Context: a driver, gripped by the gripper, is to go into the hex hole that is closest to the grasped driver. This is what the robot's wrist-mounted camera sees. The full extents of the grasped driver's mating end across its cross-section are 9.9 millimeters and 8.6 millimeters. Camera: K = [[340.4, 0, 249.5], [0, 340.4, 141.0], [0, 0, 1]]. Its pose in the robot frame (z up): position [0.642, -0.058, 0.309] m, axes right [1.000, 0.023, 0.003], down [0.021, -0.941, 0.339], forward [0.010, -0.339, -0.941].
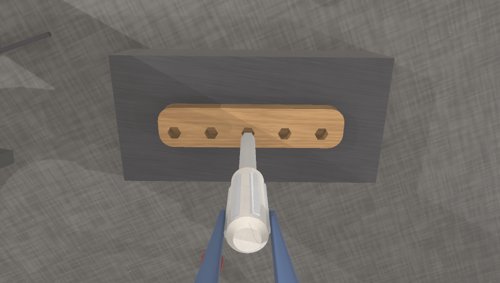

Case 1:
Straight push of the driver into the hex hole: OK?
Yes. It's lined up and straight, so guide it straight in.

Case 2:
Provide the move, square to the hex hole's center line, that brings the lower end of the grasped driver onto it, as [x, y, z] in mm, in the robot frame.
[0.0, 0.1, 0.0]

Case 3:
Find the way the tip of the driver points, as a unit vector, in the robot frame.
[0.00, 0.00, -1.00]

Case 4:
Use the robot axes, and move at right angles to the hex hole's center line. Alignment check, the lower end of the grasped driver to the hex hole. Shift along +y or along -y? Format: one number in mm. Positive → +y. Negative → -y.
0.1

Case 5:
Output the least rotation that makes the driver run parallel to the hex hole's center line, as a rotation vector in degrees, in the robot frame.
[0, 0, 0]

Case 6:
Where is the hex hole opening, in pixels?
[247, 133]

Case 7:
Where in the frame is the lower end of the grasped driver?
[247, 138]

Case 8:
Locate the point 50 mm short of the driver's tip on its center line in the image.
[247, 166]

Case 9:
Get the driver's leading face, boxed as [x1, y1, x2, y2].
[242, 133, 253, 143]

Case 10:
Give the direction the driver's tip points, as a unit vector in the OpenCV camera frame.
[0.00, -0.34, 0.94]

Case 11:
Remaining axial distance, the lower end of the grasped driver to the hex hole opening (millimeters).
10.2 mm

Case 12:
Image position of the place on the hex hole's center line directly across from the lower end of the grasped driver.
[247, 138]

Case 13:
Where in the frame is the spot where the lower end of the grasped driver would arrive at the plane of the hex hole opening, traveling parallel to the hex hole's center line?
[247, 133]

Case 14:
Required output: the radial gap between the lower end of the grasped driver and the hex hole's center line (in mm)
0.1 mm
